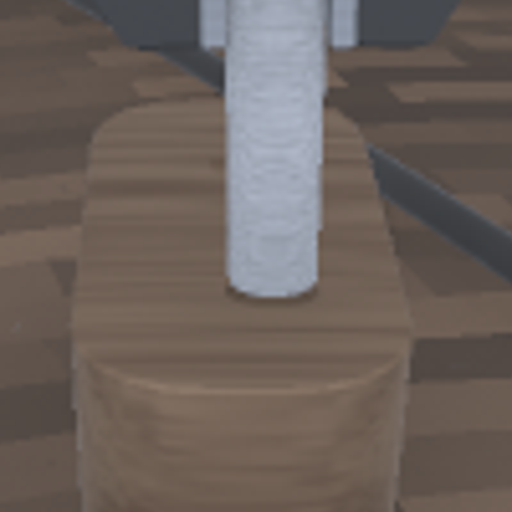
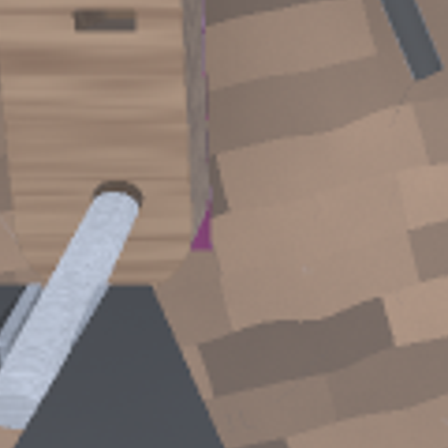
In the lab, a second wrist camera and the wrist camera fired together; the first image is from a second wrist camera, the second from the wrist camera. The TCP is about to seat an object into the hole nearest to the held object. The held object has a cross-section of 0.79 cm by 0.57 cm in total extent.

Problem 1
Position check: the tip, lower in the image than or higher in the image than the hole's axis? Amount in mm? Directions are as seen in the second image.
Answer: Lower, 1 mm
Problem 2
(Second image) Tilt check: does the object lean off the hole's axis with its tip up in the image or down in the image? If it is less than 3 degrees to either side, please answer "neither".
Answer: Up
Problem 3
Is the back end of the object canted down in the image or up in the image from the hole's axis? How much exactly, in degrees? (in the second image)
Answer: Down, 10.6 degrees
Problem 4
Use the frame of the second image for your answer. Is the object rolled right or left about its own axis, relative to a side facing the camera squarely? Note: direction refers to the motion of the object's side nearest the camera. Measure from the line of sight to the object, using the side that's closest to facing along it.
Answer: Left
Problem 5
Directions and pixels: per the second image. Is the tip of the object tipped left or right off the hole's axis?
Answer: Right
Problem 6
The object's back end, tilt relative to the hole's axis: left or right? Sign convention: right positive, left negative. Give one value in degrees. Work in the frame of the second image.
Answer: -1.6
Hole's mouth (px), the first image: (271, 290)
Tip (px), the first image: (273, 279)
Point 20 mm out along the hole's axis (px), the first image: (278, 93)
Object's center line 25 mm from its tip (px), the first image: (275, 46)
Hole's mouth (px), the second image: (117, 198)
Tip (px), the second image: (115, 206)
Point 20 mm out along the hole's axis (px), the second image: (88, 235)
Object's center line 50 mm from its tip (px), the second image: (20, 397)
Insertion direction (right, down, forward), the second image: [-0.02, -0.26, 0.97]
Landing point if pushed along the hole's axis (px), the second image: (117, 203)
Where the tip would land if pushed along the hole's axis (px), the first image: (272, 295)
